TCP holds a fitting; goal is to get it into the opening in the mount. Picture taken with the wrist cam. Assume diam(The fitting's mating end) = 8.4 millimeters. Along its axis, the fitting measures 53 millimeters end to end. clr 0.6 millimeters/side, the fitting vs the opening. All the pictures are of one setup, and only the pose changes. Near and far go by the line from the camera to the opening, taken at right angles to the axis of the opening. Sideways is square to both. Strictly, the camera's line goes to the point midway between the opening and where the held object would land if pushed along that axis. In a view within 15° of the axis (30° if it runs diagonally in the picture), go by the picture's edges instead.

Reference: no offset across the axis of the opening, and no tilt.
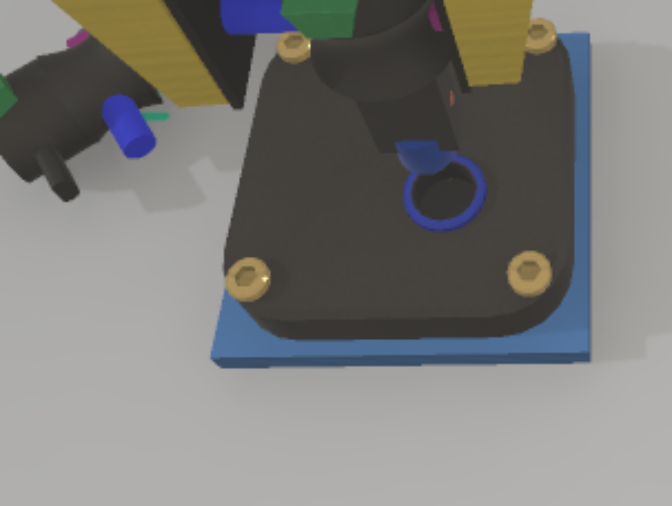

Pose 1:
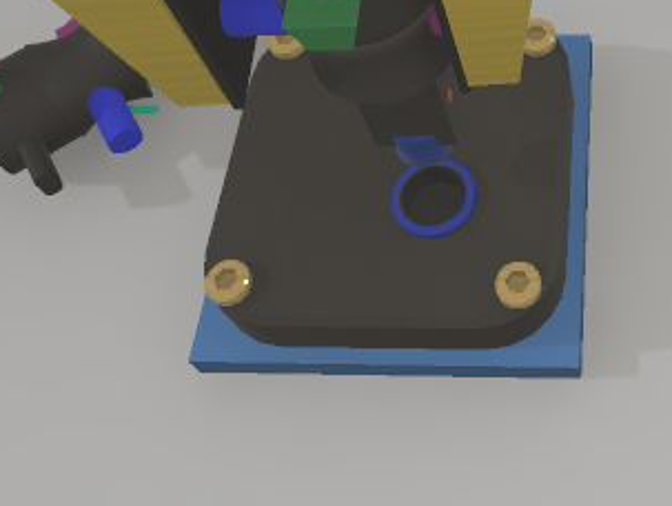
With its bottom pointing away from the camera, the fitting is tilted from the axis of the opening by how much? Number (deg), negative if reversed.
3
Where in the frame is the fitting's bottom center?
(426, 144)
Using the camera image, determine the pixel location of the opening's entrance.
(433, 194)

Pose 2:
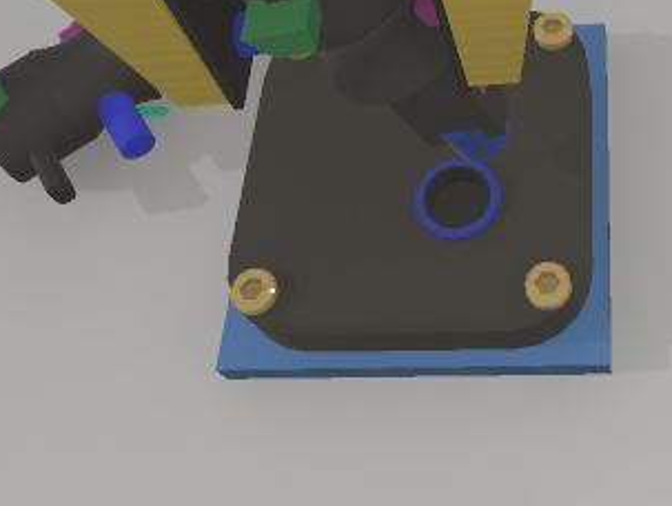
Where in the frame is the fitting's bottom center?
(484, 138)
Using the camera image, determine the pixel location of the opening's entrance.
(457, 195)

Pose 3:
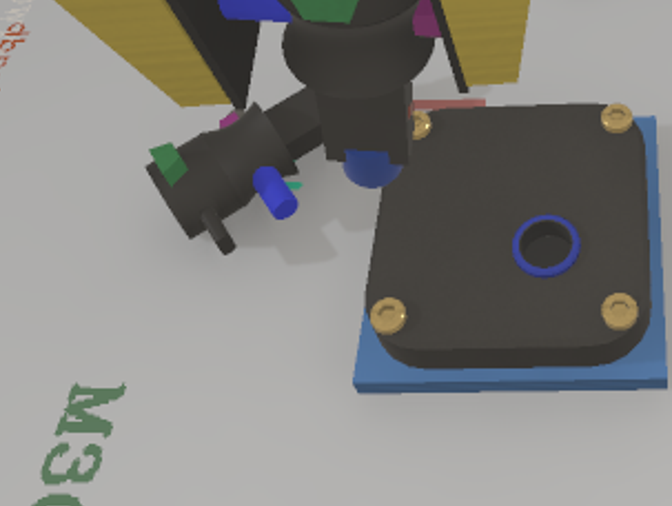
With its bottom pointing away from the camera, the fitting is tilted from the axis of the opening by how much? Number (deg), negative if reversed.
3
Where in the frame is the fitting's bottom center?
(373, 166)
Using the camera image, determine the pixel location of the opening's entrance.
(545, 243)

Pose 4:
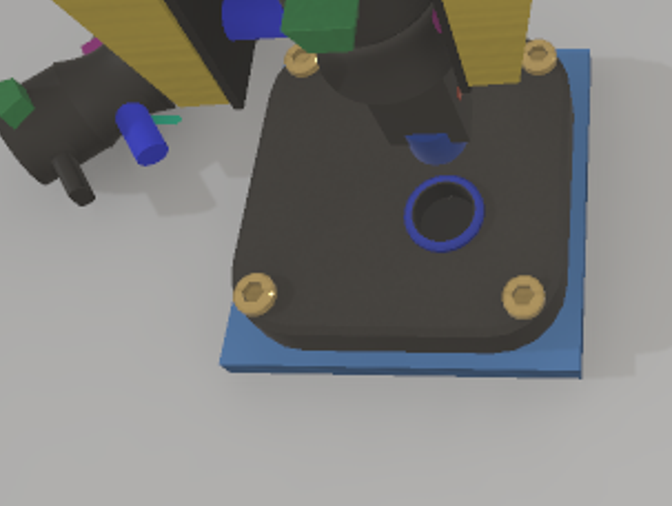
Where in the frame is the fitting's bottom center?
(440, 141)
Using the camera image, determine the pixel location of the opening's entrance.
(443, 210)
